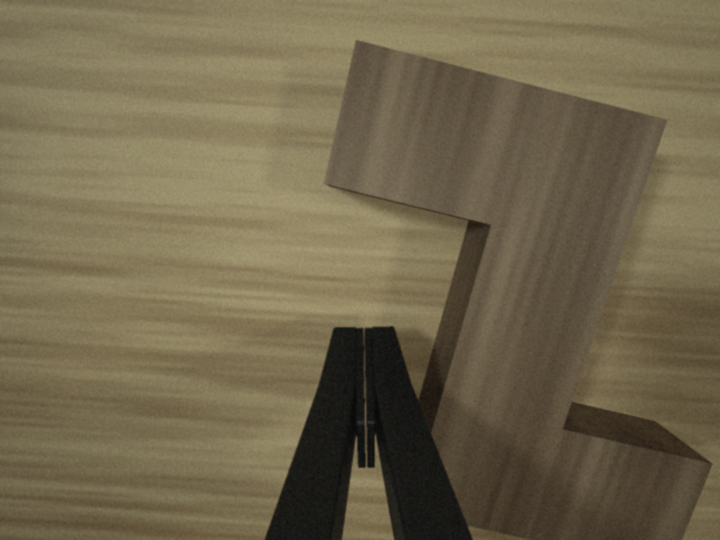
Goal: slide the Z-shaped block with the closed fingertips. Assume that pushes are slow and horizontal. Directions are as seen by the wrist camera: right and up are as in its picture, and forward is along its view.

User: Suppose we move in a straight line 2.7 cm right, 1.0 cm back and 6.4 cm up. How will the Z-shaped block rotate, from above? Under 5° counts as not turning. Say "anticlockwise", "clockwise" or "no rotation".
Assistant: clockwise

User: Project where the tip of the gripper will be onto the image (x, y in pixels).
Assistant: (496, 45)

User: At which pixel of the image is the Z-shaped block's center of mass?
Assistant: (512, 318)

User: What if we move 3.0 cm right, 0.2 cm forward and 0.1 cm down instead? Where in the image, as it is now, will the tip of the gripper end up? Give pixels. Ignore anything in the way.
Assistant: (494, 350)

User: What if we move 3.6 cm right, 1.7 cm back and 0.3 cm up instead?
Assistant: (555, 347)

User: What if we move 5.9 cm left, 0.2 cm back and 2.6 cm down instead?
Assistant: (99, 468)
